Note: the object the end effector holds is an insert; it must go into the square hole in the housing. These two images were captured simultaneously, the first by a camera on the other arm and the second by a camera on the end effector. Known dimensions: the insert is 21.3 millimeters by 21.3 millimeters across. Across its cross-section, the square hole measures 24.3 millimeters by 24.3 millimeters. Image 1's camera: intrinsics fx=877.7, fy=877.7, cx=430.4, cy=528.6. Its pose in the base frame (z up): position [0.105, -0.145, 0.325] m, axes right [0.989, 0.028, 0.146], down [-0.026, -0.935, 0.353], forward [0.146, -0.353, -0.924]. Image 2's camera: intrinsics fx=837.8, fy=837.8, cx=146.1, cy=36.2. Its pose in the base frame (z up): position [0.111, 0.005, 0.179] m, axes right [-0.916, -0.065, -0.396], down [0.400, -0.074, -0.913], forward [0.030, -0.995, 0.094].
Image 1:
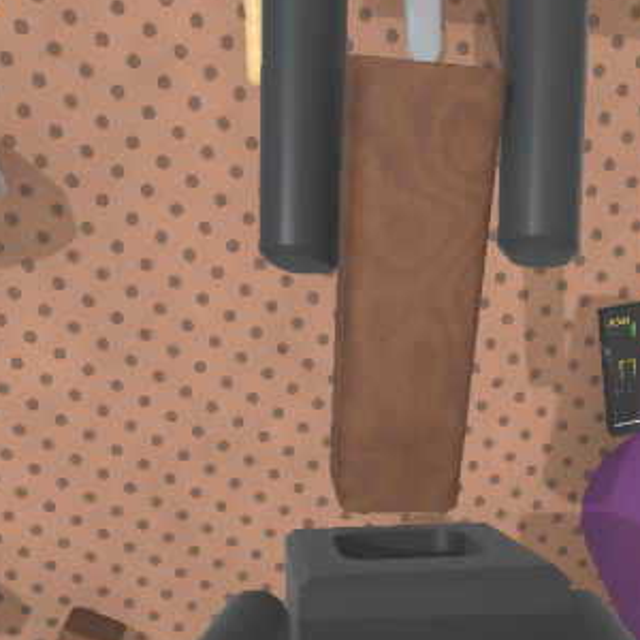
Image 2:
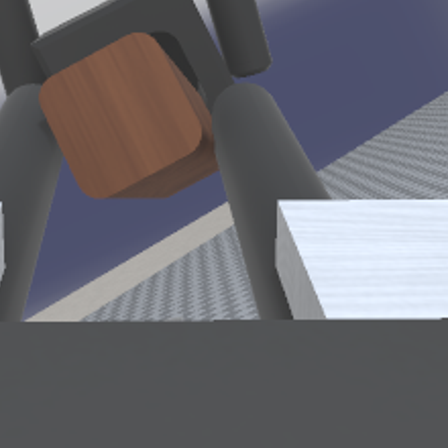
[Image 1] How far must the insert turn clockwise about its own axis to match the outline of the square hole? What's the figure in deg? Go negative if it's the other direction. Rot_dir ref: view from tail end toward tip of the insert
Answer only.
1
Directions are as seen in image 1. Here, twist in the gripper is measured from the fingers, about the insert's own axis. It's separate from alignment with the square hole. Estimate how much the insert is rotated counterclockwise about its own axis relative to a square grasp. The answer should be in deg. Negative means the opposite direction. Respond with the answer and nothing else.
27
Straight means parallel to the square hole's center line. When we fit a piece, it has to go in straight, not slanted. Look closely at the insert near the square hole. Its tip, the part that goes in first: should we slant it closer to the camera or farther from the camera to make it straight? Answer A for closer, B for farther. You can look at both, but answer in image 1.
A
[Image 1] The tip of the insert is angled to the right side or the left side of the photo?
It is angled to the left side.
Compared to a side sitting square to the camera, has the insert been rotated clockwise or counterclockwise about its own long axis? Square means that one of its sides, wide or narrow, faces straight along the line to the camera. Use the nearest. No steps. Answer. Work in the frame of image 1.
Counterclockwise
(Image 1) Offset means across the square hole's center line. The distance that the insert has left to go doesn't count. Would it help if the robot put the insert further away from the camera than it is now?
No
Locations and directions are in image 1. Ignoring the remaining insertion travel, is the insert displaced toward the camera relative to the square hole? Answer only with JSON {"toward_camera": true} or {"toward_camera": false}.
{"toward_camera": false}
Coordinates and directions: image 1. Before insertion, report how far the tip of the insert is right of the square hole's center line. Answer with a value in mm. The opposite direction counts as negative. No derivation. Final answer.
-2.6
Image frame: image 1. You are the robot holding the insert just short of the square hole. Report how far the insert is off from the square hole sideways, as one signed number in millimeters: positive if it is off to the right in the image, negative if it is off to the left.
-2.6 mm
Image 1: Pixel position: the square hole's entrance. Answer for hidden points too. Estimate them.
[406, 543]
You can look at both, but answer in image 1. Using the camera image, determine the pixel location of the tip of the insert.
[391, 485]
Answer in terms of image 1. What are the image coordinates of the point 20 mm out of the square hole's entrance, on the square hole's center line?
[406, 426]
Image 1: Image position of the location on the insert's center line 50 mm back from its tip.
[413, 199]
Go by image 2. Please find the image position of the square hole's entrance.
[147, 89]
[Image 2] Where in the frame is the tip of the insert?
[174, 142]
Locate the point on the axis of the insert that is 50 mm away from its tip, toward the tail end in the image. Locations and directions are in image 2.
[139, 124]
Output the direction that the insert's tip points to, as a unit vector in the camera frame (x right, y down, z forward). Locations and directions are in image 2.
[0.16, 0.19, 0.97]
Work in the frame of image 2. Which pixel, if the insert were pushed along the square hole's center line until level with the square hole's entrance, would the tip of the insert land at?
[173, 135]
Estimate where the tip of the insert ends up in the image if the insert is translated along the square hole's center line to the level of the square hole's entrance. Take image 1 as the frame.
[391, 530]
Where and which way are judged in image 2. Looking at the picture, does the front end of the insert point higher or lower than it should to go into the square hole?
lower
